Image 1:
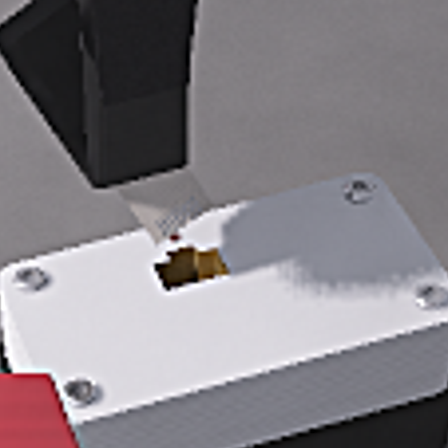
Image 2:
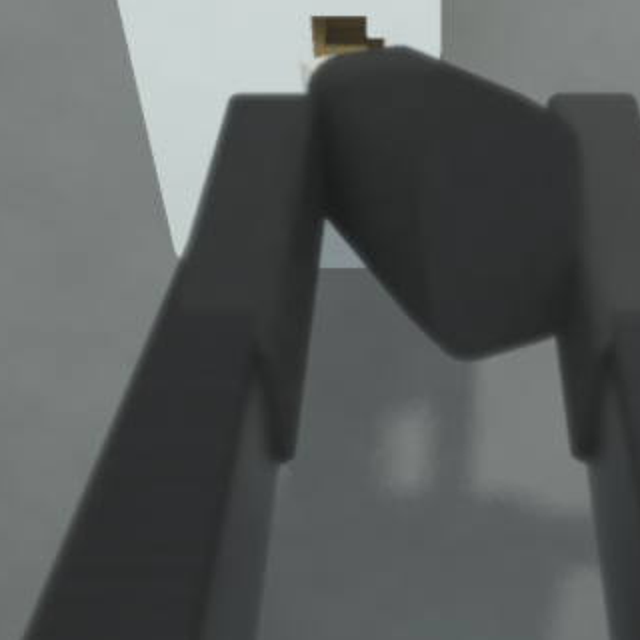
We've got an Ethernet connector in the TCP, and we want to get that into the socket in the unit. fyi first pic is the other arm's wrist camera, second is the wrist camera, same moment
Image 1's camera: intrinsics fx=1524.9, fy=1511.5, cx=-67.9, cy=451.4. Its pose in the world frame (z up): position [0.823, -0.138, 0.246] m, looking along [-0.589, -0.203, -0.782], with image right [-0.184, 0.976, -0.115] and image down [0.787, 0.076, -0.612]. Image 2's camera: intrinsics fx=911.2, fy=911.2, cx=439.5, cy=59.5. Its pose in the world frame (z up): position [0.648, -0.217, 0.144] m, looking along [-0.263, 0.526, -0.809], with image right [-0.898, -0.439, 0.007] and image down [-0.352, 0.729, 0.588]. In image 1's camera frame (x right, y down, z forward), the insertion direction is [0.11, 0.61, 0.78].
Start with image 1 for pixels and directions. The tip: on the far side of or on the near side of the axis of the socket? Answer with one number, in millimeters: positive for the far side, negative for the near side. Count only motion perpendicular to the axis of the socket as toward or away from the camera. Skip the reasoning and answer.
-1
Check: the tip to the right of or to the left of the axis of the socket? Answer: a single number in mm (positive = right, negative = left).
-2
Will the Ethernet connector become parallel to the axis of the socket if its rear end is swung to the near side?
yes
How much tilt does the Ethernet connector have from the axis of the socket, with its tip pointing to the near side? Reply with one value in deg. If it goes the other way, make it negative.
14
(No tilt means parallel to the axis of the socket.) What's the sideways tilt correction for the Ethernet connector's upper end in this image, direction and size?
Right, 31°
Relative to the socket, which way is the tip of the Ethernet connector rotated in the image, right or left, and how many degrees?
Right, 31 degrees
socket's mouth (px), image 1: [191, 269]
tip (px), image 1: [180, 219]
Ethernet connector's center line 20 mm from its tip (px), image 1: [119, 129]
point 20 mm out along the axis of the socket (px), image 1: [193, 185]
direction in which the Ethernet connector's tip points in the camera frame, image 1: [0.58, 0.68, 0.45]
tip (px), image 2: [332, 104]
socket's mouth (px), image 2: [340, 55]
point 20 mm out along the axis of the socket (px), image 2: [326, 161]
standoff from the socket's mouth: 13 mm
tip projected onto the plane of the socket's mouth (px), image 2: [341, 42]
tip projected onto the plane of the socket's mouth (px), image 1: [179, 271]
